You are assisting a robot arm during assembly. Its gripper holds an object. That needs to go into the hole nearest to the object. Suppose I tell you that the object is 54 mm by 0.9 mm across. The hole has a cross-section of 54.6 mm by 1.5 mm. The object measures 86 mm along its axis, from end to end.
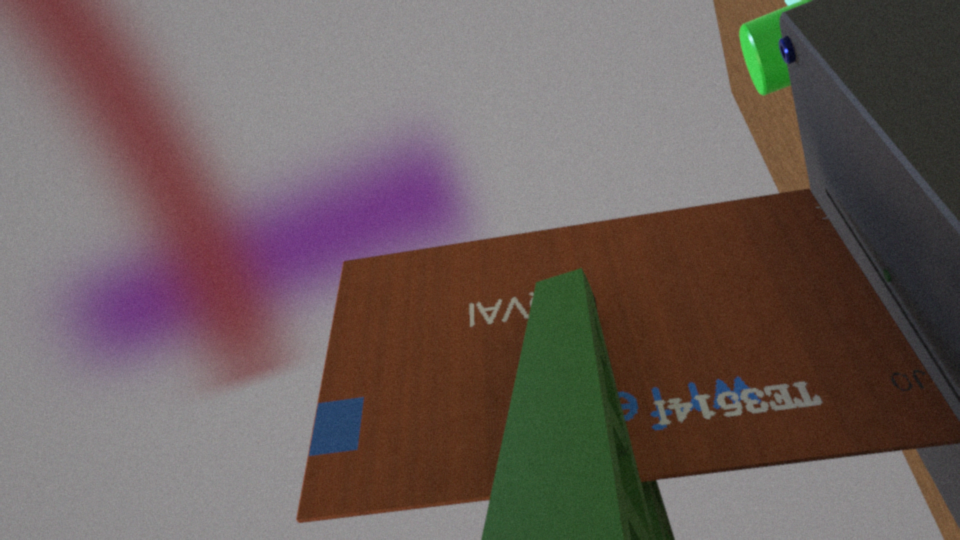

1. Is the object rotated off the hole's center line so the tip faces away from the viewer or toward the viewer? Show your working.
If it were straight, the object would be seen about 79° from end-on
It's seen about 68° from end-on
Its tail end leans 79 - 68 = 11° toward the viewer, so its tip points away from the viewer
Answer: away
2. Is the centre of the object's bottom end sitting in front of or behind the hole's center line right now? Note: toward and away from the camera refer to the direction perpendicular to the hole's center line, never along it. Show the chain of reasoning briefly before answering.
Tip at (875, 292), hole at (890, 291)
Gap along the axis ≈ 2.7 mm
Pushed straight in, it lands at (894, 286)
Its miss has a component of 5.5 px toward the viewer
Scale that way ≈ 1.56 px/mm
Offset = 5.5 / 1.56 = 3.5 mm
Answer: in front
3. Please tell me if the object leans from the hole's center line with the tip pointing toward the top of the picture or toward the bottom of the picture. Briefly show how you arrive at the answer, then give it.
Tip at (875, 292)
50 mm back along its center line: (544, 338)
If it were straight, that would be at (562, 384)
The difference has a component of 46.5 px toward the top of the picture
At about 6.2 px/mm, that's 46.5 / 6.2 = 7.5 mm
Its tail end leans asin(7.5 / 50) = 9° that way, so its tip points toward the bottom of the picture
Answer: down
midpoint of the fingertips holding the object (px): (575, 309)
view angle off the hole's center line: 78°
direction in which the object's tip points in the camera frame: [0.98, -0.15, -0.10]
